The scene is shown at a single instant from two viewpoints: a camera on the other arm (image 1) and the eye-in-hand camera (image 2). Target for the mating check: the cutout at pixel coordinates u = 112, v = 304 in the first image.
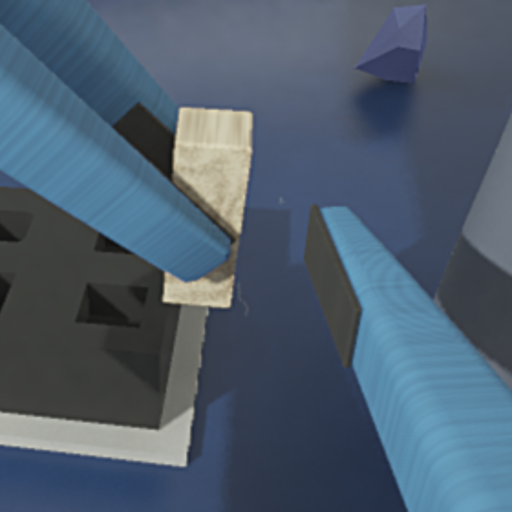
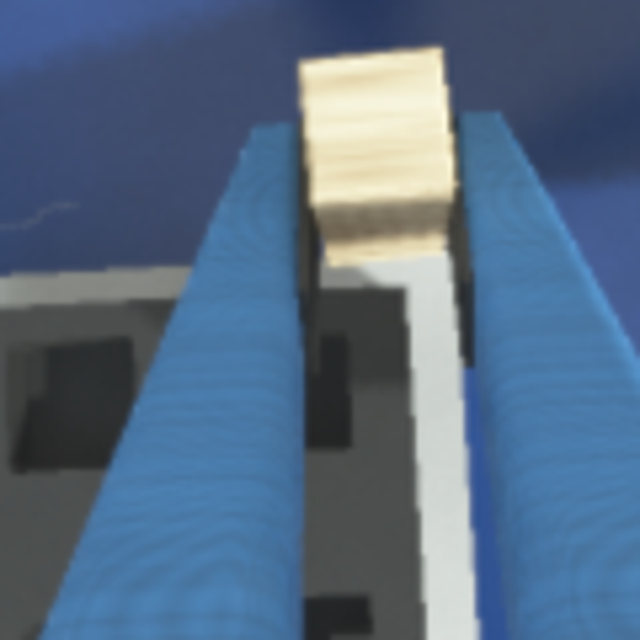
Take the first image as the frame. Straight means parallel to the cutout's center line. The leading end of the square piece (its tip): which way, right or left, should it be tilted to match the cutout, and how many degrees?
Right, 3°

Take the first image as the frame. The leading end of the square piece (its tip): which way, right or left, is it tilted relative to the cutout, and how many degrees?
Left, 3°

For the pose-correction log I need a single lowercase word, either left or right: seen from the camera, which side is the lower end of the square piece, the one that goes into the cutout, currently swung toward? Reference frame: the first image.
left

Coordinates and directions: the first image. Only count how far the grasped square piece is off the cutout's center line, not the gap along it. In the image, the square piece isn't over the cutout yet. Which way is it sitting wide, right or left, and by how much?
Right, 21 mm

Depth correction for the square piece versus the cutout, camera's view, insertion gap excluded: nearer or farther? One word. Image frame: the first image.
farther

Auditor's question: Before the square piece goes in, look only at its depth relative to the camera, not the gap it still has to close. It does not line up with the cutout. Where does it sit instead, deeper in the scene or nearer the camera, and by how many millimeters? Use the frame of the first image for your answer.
Nearer the camera, 17 mm
